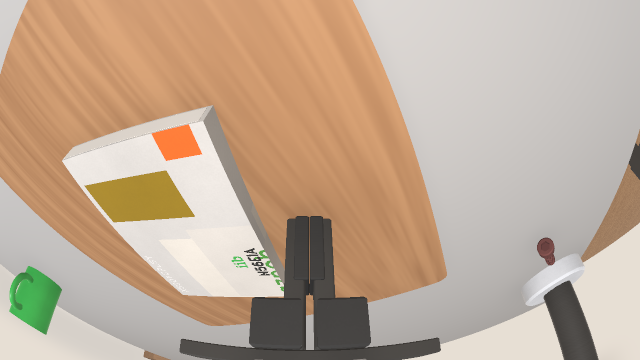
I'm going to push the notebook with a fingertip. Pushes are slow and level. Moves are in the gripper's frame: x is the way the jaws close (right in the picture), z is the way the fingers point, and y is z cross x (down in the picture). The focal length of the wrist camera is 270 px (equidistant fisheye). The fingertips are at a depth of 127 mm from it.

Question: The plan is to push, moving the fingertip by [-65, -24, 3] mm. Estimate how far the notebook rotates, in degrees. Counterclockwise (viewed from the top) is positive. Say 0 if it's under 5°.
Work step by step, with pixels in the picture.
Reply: The push goes from [309, 229] to [165, 191].
In the picture, it goes mostly left.
The center of mass is at [188, 236].
The push's line passes above the center of mass.
Pushing left, above the center of mass, turns it counterclockwise.
Answer: 30

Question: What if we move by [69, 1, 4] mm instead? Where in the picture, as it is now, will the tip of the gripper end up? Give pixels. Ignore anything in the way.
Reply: [440, 219]

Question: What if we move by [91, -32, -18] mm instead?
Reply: [520, 217]

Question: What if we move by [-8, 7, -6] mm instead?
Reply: [293, 247]
